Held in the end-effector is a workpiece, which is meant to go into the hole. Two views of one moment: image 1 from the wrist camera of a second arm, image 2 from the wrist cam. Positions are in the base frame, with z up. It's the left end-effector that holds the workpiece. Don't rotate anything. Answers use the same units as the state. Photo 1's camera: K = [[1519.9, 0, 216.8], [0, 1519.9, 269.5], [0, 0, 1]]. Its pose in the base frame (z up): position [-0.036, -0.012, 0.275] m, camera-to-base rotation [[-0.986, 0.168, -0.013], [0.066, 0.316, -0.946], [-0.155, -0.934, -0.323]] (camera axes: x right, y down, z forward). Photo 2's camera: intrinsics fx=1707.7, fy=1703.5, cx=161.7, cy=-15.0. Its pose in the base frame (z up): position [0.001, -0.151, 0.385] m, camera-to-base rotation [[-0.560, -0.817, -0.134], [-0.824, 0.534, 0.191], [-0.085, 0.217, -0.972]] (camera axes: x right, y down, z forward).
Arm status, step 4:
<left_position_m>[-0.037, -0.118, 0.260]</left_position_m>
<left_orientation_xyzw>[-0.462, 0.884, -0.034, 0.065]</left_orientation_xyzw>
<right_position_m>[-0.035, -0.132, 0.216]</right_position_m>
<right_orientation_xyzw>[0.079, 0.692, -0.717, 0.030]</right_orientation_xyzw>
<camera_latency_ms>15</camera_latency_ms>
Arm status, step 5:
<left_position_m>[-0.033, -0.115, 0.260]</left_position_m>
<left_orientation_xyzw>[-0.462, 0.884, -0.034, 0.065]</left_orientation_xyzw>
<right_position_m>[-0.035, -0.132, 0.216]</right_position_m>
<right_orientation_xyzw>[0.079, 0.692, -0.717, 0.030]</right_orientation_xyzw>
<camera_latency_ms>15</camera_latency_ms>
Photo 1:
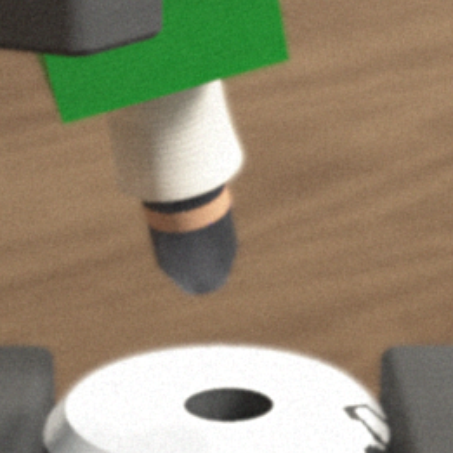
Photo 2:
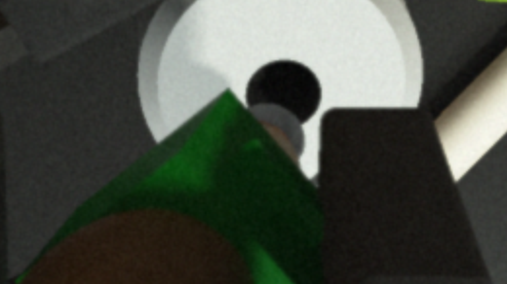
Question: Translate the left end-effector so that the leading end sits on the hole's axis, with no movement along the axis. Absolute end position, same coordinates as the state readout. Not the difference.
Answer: [-0.035, -0.115, 0.260]

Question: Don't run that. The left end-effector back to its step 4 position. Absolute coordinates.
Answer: [-0.037, -0.118, 0.260]
